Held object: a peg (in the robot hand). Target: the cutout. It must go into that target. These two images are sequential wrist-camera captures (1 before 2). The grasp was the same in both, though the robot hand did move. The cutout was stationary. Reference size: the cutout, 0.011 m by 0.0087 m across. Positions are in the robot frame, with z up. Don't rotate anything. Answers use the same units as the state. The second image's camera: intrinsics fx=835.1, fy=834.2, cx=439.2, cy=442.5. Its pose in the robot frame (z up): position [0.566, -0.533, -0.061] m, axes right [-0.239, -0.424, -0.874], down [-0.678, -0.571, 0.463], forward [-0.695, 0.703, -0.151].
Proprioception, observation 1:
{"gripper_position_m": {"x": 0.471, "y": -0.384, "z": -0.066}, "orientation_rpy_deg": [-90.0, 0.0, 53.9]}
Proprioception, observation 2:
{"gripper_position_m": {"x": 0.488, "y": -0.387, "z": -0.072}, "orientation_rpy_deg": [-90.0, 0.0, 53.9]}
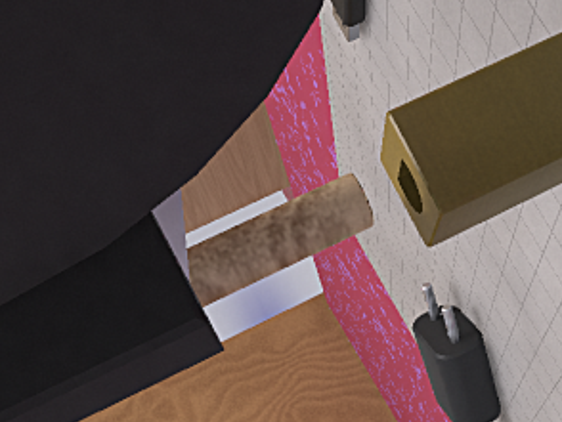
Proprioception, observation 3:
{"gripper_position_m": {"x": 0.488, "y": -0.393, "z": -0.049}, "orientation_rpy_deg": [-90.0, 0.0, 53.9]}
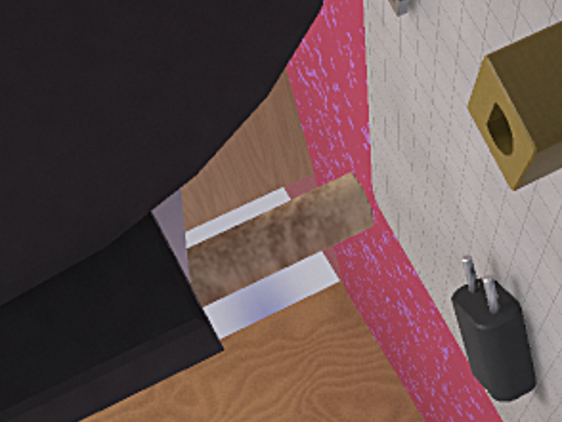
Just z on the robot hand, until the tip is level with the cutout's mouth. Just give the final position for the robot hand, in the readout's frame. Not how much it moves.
{"x": 0.488, "y": -0.393, "z": -0.079}
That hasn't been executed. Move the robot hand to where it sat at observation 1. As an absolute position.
{"x": 0.471, "y": -0.384, "z": -0.066}
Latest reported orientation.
[-90.0, 0.0, 53.9]
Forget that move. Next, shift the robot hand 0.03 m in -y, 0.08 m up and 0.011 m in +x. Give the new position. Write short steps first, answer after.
Now at {"x": 0.488, "y": -0.393, "z": -0.049}
Move by {"x": 0.011, "y": -0.030, "z": 0.080}
x: 0.488 + 0.011 = 0.499
y: -0.393 - 0.030 = -0.423
z: -0.049 + 0.080 = 0.031
Final answer: {"x": 0.499, "y": -0.423, "z": 0.031}
